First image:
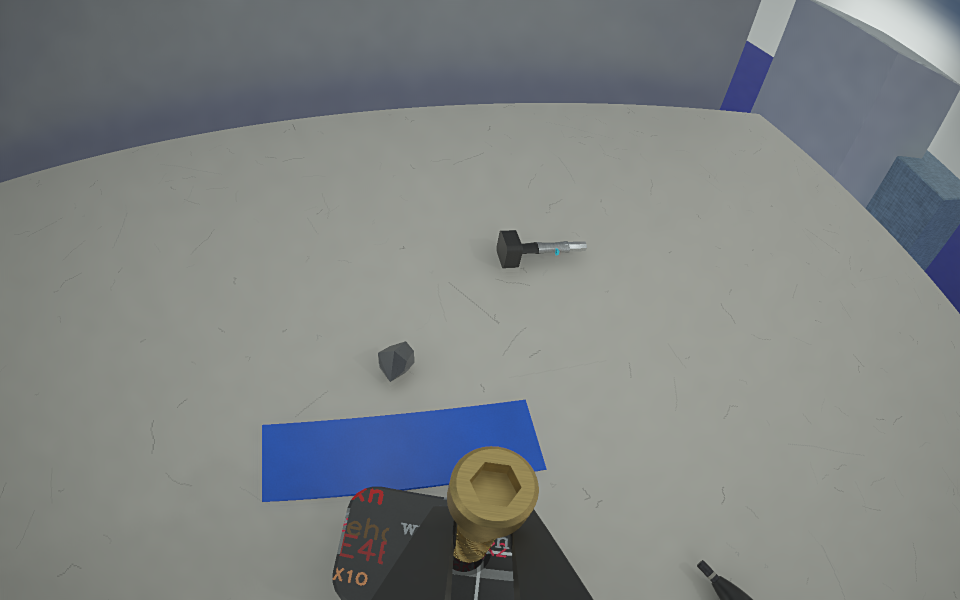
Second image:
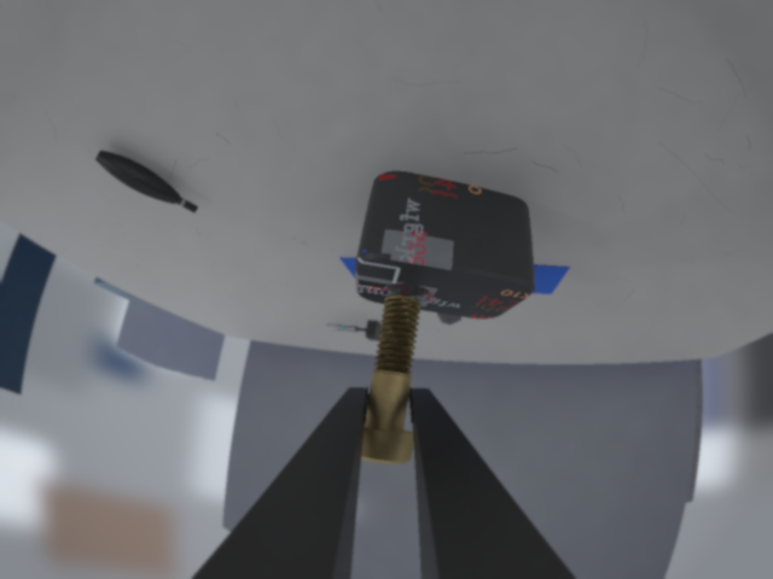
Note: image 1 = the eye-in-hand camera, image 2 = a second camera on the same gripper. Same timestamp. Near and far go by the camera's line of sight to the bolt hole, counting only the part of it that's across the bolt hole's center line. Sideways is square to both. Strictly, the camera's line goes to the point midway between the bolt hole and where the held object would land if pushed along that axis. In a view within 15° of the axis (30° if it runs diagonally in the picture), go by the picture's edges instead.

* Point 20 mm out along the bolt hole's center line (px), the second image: [401, 339]
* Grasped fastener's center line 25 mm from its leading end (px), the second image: [394, 359]
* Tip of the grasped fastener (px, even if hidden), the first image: [468, 543]
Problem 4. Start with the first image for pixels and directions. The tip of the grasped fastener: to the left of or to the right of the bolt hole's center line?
Right
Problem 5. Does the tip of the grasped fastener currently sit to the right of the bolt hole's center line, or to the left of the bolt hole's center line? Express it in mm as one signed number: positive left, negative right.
-0.8
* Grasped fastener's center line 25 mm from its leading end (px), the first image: [476, 525]
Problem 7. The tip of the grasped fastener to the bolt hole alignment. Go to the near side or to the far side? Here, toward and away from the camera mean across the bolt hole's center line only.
Near side
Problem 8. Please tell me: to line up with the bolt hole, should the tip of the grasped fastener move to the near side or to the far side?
Near side
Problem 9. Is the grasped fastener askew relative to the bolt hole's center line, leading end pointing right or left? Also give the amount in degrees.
Left, 1°
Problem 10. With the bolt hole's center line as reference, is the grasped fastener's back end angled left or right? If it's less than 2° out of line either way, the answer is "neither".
neither
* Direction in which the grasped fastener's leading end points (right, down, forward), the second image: [0.15, -0.92, 0.35]
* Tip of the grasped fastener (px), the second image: [402, 301]
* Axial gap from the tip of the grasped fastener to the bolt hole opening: 3.2 mm
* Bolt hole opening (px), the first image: [463, 549]
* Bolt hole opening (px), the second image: [407, 293]
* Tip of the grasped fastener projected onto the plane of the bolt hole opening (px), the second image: [403, 294]
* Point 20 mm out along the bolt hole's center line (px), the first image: [469, 536]
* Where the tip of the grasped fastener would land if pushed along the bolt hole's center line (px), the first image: [467, 545]
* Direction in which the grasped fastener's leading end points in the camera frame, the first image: [-0.14, 0.66, 0.73]
